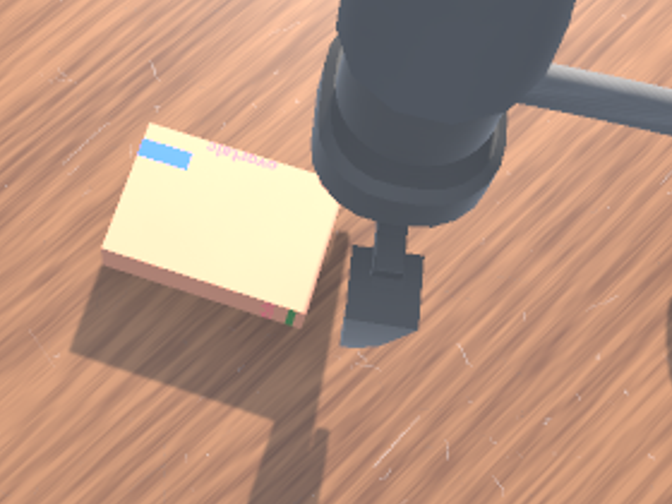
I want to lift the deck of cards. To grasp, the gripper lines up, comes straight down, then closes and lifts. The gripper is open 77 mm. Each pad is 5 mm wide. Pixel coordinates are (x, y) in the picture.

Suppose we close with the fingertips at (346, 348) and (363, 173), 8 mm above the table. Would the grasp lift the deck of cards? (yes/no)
no
